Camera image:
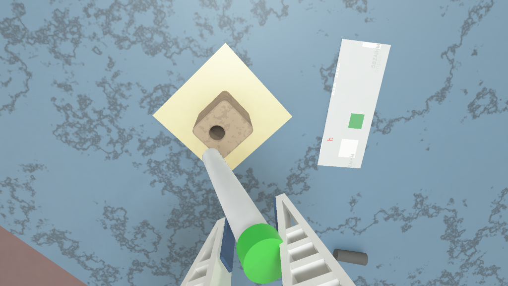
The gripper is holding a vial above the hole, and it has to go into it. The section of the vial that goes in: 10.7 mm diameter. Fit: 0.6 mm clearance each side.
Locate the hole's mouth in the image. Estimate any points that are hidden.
(217, 133)
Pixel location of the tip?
(211, 156)
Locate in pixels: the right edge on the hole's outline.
(224, 134)
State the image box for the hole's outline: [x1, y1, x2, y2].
[209, 125, 224, 140]
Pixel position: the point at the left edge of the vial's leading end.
(202, 156)
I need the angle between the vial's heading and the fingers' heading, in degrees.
18
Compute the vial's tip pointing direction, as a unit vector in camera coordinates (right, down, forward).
[-0.28, -0.22, 0.94]
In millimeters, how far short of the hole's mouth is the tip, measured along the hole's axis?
Hard to tell at this size: about 37 to 60 mm. A closer look would help.
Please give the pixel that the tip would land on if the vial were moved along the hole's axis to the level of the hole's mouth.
(215, 128)
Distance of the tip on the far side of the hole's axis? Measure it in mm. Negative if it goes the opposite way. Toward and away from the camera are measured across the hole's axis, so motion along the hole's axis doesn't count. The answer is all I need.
-3.4
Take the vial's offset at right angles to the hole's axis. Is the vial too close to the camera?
Yes.
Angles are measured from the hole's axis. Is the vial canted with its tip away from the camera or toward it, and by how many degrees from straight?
Tip away from the camera, 8°
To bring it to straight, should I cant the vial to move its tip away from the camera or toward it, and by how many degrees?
Tip toward the camera, 8°
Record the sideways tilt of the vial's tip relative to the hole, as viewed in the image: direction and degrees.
Left, 10°
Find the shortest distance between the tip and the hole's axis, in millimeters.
3.8
